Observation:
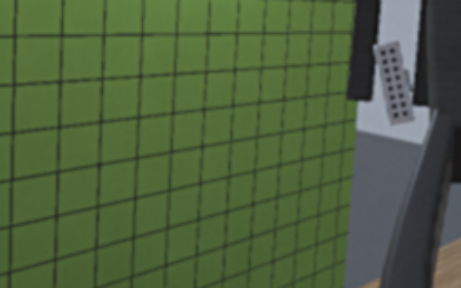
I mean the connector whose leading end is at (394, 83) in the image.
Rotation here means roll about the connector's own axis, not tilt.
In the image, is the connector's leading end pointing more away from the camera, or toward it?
toward
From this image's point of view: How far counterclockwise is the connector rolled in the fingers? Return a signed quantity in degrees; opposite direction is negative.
17
